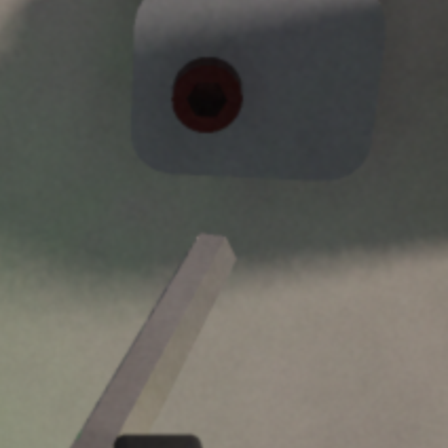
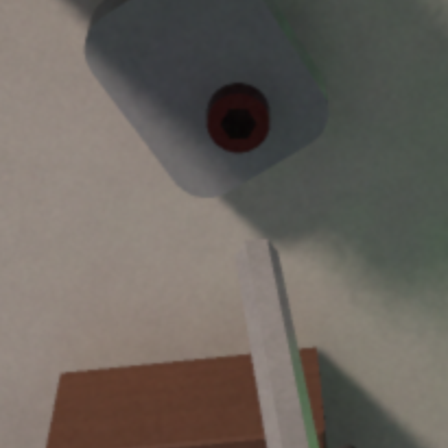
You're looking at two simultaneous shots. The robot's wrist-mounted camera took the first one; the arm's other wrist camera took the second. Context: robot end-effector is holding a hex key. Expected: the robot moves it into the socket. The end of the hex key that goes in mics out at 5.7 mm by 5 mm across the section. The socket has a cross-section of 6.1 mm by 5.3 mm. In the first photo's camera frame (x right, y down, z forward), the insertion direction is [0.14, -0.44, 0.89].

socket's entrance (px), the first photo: (206, 99)
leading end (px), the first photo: (212, 253)
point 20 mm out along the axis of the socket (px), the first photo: (205, 144)
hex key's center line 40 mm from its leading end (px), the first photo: (115, 430)
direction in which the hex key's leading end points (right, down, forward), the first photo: [0.33, -0.41, 0.85]
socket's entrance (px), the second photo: (238, 124)
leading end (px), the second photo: (256, 252)
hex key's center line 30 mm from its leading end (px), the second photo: (287, 417)
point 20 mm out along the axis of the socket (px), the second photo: (238, 178)
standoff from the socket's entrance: 48.2 mm
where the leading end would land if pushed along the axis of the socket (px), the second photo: (251, 107)
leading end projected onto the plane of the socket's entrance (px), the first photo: (213, 122)

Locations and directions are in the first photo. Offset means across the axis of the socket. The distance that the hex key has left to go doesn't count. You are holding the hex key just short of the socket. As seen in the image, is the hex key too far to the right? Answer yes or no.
Yes

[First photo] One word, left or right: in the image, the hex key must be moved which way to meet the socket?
left

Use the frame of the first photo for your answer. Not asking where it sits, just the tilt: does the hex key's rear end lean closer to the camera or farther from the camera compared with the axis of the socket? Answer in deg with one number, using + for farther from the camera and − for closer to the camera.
-1

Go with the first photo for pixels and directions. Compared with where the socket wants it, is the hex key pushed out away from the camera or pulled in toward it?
Pushed out

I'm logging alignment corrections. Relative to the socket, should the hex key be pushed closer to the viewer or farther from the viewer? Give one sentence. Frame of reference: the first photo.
It should be pushed closer to the viewer.

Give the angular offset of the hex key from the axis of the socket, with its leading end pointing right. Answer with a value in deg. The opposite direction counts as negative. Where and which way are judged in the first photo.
12

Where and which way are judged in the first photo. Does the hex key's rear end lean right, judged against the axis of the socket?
no

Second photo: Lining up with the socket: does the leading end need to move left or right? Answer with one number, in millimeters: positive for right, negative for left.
-2.2
